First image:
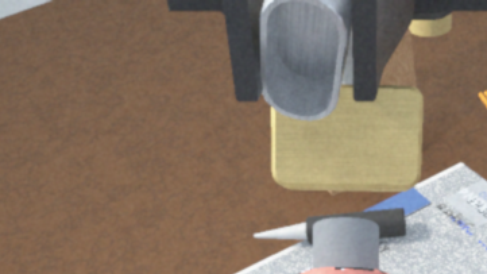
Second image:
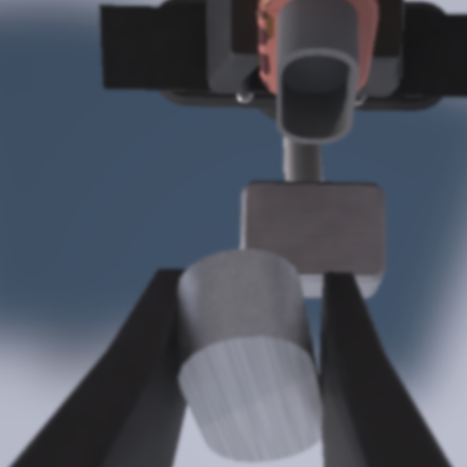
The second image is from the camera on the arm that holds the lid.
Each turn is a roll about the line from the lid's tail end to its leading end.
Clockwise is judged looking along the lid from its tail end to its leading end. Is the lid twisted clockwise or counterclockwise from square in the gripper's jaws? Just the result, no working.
counterclockwise

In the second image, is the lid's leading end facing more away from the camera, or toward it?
away

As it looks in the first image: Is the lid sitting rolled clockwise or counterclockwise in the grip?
clockwise
